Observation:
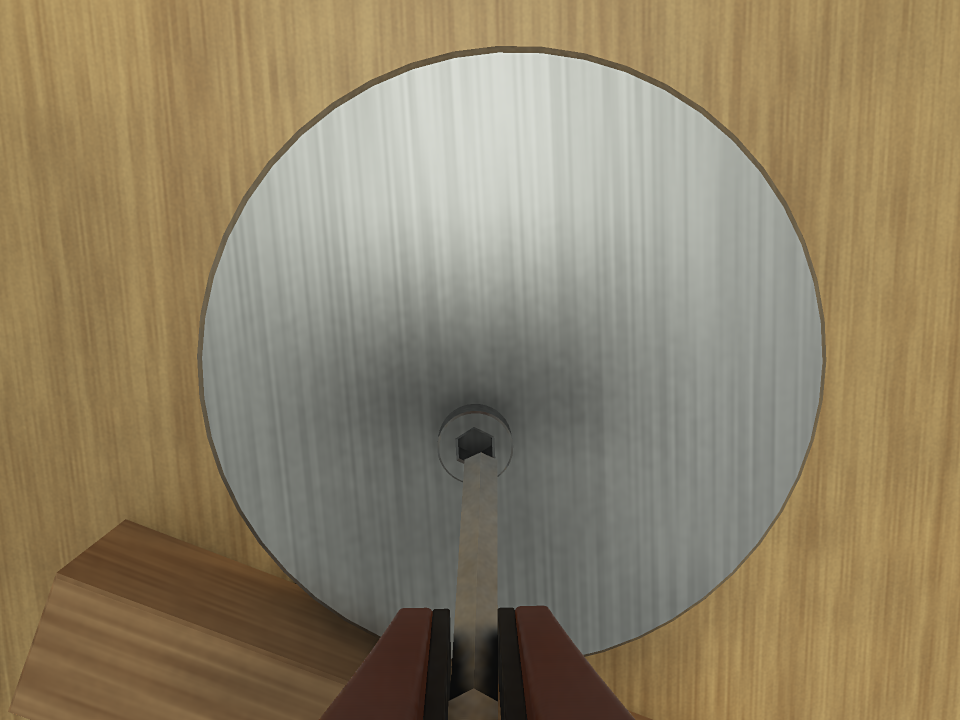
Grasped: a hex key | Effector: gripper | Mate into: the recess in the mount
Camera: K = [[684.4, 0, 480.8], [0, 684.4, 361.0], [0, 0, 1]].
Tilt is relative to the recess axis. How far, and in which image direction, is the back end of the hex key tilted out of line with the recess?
2.5° to the left
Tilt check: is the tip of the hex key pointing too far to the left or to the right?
right
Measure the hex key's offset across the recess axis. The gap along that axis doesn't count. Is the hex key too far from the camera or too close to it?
Too far from the camera, by 0.9 mm.
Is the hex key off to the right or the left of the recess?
It's off to the right.
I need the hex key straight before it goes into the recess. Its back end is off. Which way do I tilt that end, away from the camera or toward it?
Toward the camera.
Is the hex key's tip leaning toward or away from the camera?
It's leaning toward the camera.
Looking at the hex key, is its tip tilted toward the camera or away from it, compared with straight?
toward
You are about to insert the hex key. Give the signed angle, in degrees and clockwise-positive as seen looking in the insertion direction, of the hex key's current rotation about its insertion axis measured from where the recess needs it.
+2.7°
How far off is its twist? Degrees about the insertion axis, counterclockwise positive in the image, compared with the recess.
-2.7
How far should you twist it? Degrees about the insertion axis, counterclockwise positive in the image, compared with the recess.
+2.7
